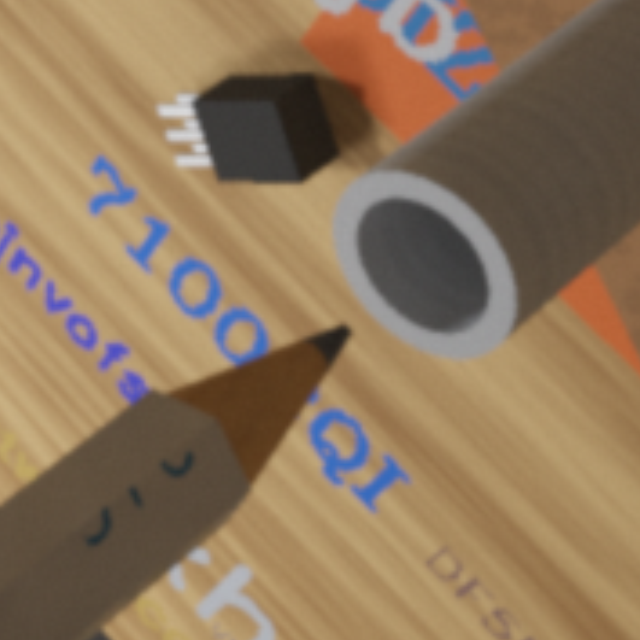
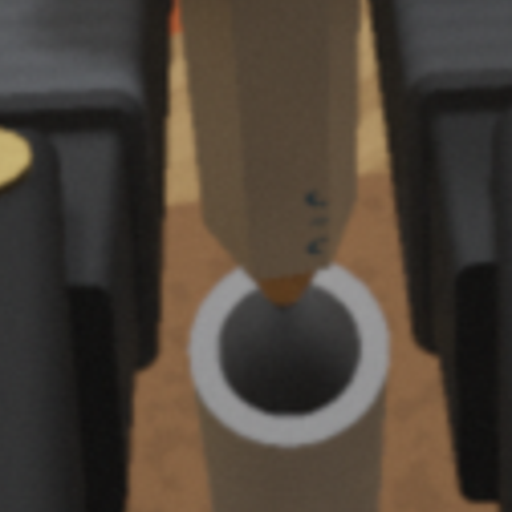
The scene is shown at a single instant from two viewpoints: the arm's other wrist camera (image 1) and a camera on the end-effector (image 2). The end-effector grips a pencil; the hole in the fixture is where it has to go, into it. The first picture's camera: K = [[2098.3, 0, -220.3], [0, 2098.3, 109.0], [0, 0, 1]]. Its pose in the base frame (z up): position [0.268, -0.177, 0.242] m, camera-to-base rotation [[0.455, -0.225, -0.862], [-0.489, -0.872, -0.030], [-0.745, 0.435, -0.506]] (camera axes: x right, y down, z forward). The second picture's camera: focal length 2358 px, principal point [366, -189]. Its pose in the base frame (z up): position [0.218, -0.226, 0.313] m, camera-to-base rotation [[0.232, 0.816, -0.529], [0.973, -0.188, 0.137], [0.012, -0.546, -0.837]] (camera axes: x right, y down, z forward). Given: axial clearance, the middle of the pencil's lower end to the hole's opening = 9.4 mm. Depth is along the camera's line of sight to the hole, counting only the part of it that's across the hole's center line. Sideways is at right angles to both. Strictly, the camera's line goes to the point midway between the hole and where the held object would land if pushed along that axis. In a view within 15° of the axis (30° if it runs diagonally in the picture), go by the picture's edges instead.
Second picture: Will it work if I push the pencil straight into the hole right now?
Yes. It's lined up and straight, so guide it straight in.

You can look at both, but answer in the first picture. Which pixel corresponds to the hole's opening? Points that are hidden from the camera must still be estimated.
[421, 266]

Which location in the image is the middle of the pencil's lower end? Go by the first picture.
[346, 330]

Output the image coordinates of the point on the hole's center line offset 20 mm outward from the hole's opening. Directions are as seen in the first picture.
[251, 401]

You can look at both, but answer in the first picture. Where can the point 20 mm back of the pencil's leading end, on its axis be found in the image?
[165, 475]

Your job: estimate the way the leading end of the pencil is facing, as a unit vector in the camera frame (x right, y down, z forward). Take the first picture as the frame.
[0.74, -0.43, 0.51]

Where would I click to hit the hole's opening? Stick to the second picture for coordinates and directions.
[289, 347]

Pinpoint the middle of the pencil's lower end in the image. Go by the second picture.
[284, 305]

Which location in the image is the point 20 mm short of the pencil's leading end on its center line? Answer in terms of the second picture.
[279, 199]

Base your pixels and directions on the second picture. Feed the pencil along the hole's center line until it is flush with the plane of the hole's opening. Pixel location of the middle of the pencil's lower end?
[286, 349]

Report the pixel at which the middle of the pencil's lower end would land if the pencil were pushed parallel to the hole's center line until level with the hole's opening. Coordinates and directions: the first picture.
[423, 268]
